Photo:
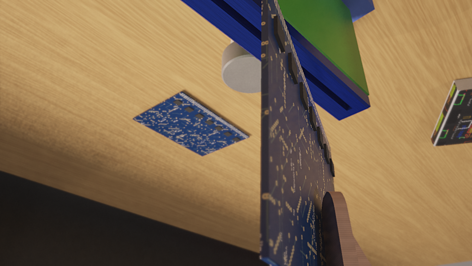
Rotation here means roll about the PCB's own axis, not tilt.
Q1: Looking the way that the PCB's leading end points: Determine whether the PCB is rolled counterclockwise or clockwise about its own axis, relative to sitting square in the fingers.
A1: counterclockwise
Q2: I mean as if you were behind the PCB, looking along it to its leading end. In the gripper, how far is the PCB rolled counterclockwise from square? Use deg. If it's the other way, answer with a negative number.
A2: 21
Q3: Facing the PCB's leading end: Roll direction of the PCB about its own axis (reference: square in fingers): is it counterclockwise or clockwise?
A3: clockwise
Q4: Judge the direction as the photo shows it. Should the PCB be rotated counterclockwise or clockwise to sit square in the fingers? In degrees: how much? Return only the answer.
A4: clockwise, 21°
